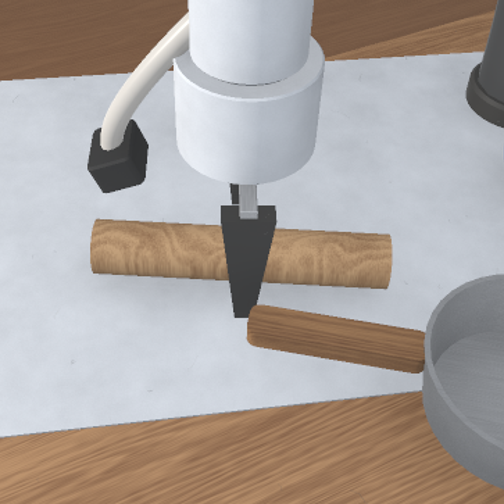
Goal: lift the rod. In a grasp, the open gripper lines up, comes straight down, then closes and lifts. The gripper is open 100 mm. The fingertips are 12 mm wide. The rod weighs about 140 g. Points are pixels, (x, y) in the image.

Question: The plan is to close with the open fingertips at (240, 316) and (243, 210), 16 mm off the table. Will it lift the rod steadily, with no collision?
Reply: Yes
